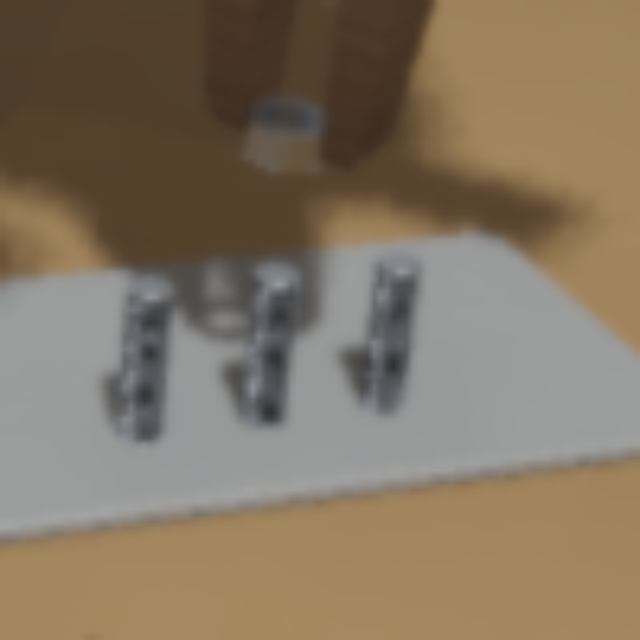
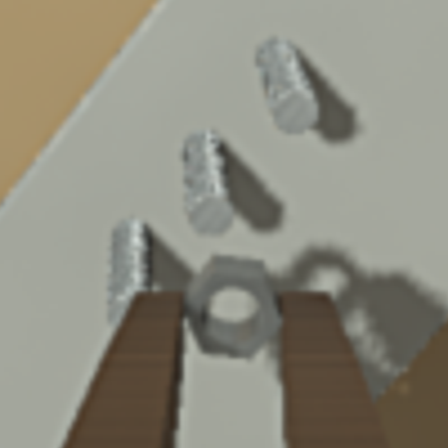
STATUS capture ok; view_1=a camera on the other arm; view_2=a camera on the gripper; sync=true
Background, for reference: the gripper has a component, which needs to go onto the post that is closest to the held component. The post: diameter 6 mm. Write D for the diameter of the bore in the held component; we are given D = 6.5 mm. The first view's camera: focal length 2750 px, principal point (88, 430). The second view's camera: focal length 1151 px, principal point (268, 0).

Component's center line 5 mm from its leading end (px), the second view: (232, 316)
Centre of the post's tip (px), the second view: (211, 216)
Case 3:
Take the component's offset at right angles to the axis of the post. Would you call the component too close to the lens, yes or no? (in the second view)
No
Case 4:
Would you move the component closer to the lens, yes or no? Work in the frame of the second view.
Yes
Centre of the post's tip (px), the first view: (277, 272)
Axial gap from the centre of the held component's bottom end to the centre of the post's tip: 1.5 cm
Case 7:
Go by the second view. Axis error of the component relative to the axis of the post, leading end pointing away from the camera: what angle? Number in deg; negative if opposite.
5
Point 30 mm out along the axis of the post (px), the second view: (229, 357)
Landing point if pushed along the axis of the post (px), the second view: (223, 232)
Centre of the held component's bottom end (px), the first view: (286, 154)
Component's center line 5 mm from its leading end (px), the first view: (291, 118)
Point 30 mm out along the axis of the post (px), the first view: (300, 43)
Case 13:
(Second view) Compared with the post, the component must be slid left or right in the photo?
Left
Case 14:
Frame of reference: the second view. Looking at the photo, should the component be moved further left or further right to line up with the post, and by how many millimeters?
Further left, 1 mm
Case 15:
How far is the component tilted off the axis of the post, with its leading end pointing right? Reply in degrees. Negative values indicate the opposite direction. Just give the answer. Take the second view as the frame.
5
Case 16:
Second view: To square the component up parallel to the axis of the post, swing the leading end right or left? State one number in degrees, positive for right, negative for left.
-5
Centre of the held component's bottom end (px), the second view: (232, 294)
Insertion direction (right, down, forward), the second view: [-0.11, -0.29, 0.95]
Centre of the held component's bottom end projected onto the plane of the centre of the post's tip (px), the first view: (275, 263)
